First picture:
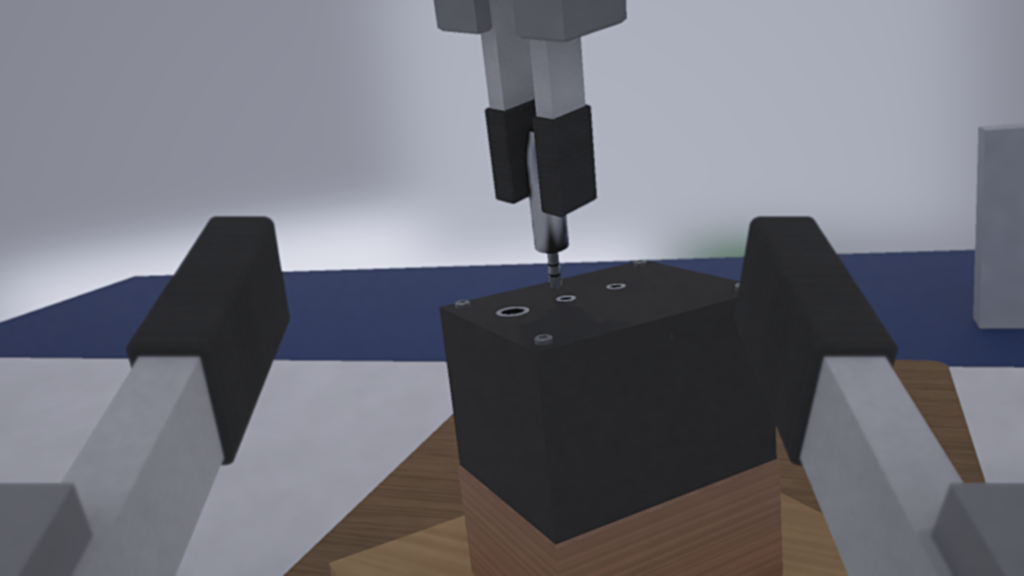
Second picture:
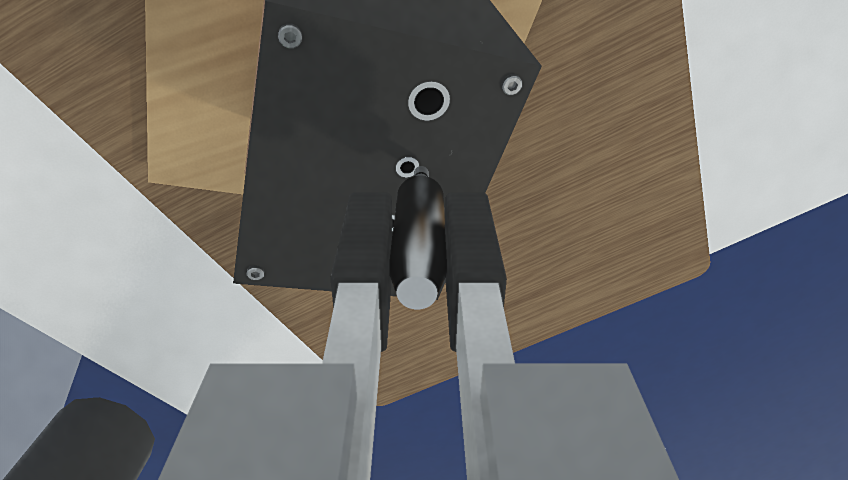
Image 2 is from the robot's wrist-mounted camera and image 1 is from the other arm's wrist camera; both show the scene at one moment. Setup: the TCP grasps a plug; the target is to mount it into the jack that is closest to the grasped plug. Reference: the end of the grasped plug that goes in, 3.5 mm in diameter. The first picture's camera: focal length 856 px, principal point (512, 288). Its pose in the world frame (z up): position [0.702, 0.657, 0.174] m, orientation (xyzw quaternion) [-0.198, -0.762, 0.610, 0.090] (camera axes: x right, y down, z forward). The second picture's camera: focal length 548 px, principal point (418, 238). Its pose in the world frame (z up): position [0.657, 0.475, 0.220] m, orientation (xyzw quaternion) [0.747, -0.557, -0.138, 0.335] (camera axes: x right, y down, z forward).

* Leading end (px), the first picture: (556, 286)
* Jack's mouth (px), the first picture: (565, 298)
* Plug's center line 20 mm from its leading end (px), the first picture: (550, 227)
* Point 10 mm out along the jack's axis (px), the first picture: (562, 266)
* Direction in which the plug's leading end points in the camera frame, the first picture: [0.11, 0.87, 0.49]
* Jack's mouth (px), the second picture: (407, 167)
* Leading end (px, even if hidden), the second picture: (421, 171)
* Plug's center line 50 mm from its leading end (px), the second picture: (417, 292)
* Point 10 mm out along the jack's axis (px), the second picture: (413, 191)
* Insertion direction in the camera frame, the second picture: [-0.17, -0.65, 0.74]
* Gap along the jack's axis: 3.6 mm
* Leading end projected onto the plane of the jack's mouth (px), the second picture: (418, 163)
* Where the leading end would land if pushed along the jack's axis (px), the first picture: (557, 298)

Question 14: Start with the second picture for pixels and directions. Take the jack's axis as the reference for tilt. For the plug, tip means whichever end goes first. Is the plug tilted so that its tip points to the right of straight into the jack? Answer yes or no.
yes

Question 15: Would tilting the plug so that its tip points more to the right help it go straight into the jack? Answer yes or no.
no

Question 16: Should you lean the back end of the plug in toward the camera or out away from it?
away

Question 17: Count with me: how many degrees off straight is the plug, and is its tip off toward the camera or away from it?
13 degrees, away from the camera.

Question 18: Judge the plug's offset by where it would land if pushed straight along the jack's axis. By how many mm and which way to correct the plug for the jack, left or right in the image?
3.0 mm left

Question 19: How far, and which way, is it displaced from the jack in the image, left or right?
3.0 mm right

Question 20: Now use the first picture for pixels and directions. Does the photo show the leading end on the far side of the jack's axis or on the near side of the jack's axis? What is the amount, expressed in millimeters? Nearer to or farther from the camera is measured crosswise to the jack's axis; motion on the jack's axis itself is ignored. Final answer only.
Far side, 1.4 mm

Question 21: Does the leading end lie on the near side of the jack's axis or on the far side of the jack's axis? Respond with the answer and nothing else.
Far side
